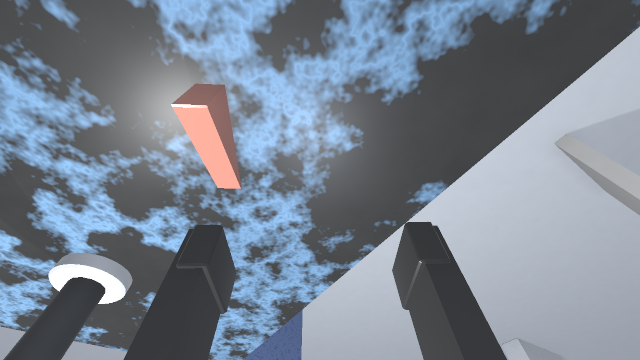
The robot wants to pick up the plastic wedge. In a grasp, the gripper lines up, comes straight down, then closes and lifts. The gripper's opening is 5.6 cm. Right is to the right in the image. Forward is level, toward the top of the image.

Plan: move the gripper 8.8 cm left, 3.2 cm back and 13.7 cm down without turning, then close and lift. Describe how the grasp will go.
It's held firmly, and lifts cleanly.

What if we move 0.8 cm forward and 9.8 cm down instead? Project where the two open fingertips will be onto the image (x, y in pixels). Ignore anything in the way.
(267, 113) and (358, 113)

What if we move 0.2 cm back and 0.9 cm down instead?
(238, 234) and (389, 231)

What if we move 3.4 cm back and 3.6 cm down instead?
(260, 238) and (368, 236)

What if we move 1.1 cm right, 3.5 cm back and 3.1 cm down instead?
(281, 245) and (391, 244)
